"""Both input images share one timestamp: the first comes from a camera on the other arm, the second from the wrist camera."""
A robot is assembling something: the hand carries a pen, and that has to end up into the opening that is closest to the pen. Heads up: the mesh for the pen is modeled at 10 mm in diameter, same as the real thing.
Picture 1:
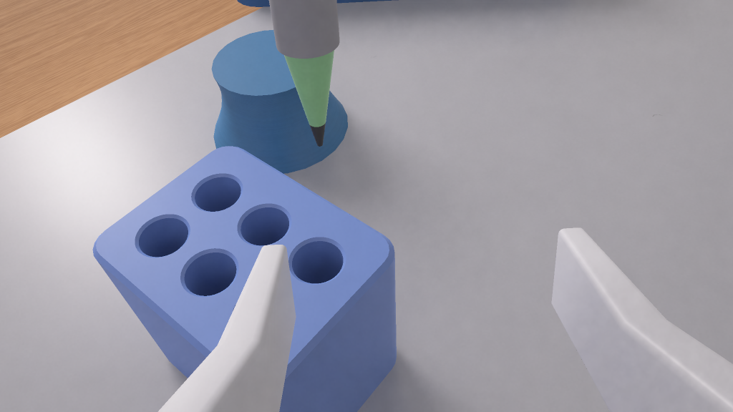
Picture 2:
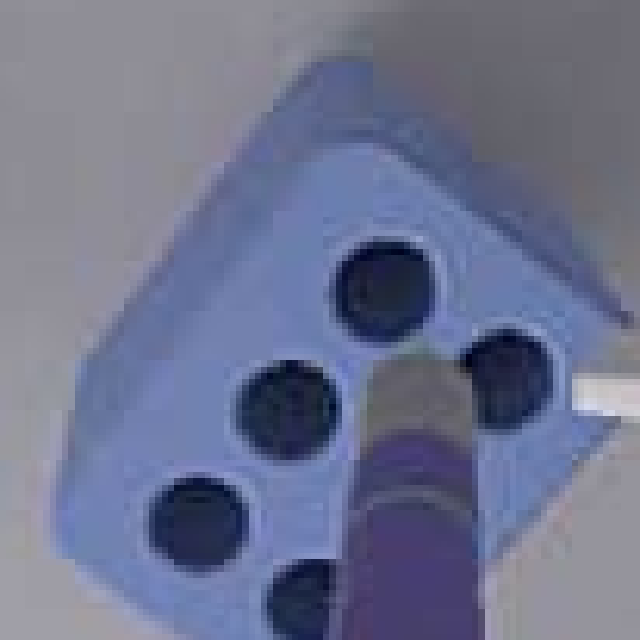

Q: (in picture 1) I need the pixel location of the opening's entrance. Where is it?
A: (317, 260)
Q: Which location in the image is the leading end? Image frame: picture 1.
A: (320, 144)
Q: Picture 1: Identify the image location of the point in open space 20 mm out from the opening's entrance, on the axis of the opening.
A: (306, 204)
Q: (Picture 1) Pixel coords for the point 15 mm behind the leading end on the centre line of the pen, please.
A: (311, 71)
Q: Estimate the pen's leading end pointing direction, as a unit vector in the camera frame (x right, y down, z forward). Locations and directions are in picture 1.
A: [0.04, 0.73, 0.69]
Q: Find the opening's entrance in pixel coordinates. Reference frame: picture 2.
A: (386, 292)
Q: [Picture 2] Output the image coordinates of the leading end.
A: (421, 343)
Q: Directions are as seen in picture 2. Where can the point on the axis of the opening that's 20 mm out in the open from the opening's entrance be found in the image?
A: (401, 342)
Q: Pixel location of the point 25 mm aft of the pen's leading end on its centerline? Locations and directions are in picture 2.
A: (417, 424)
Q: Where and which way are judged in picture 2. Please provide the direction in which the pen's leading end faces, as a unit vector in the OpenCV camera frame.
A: [0.13, -0.42, 0.90]
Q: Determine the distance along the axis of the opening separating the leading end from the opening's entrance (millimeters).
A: 37 mm
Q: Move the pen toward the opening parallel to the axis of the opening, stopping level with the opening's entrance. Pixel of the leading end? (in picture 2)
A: (389, 250)
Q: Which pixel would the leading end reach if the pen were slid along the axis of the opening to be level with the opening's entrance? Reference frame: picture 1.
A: (337, 261)
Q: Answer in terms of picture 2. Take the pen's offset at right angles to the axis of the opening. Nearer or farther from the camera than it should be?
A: nearer
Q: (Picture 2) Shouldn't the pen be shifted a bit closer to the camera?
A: No
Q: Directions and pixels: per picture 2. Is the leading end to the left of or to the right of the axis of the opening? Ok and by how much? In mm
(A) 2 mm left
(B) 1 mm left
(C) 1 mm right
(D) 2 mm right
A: D
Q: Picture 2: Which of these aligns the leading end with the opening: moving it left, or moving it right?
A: Left
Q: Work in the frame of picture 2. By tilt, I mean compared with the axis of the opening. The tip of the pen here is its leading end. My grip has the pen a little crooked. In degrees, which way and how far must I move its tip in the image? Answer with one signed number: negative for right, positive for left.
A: 6°
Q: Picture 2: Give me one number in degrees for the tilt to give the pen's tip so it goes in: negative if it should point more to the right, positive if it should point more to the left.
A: +6°
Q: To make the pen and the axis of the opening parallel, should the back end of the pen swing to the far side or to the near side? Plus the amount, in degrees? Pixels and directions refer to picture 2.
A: Far side, 2°
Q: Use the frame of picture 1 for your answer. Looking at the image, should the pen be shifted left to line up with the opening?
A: Yes
